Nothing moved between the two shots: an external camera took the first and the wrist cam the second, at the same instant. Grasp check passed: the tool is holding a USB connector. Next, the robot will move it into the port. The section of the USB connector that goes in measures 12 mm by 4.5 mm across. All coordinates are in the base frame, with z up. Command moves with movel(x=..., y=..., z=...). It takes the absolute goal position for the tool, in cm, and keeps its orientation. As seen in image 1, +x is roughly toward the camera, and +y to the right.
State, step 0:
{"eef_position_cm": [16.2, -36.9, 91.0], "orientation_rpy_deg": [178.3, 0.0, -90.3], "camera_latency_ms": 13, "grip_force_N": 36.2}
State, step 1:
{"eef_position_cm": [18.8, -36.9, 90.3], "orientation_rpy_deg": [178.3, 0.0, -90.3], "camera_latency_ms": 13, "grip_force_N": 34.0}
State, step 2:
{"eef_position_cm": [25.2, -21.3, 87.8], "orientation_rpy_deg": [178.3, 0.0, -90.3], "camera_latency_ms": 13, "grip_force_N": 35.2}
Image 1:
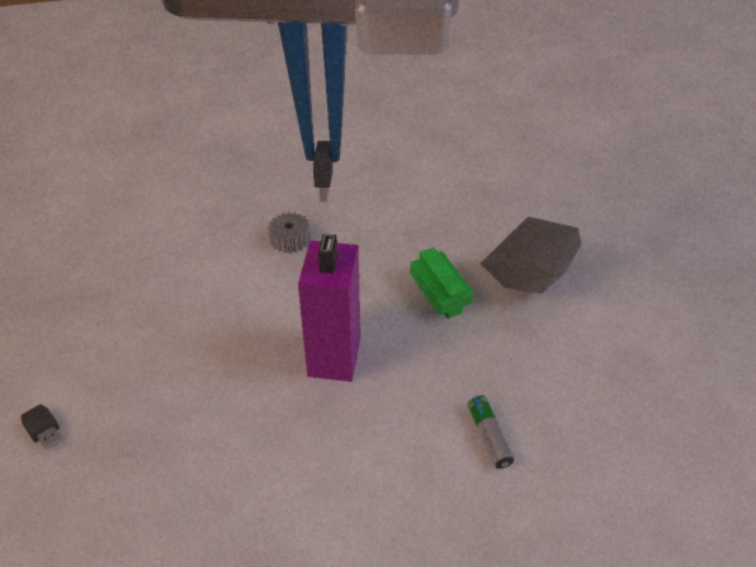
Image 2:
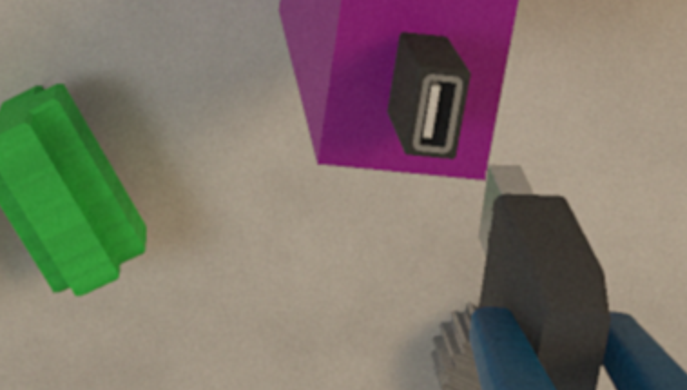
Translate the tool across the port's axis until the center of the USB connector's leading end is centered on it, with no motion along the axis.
movel(x=24.8, y=-21.3, z=87.8)
